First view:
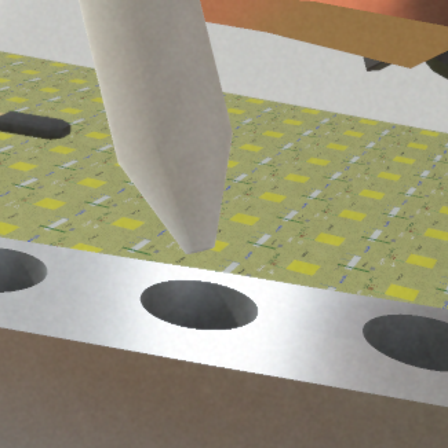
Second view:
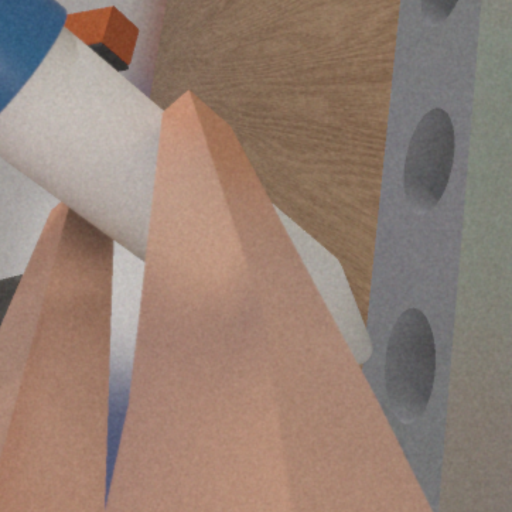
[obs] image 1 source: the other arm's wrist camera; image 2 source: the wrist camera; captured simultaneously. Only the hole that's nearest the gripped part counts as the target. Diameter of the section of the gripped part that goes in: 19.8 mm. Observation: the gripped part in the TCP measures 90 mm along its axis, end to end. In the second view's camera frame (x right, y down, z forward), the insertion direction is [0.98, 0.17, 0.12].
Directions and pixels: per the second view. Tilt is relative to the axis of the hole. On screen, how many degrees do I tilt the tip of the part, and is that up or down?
22°, up

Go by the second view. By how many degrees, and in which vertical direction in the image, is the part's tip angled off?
22° down

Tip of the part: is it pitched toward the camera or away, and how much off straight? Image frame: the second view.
Away, 25°
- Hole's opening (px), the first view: (199, 303)
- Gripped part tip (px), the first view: (200, 250)
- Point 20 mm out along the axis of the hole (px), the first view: (214, 192)
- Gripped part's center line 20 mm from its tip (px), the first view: (172, 135)
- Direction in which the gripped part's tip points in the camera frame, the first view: [0.24, 0.97, -0.02]
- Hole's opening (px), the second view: (408, 364)
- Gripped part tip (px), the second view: (361, 351)
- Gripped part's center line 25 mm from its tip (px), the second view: (268, 278)
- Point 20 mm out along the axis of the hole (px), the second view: (302, 349)
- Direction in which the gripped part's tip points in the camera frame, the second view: [0.71, 0.58, 0.40]
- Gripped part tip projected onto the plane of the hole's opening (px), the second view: (410, 359)
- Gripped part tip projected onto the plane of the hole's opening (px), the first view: (193, 301)

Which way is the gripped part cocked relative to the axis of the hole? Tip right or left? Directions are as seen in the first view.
Right

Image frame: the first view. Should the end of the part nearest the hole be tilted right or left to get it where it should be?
left
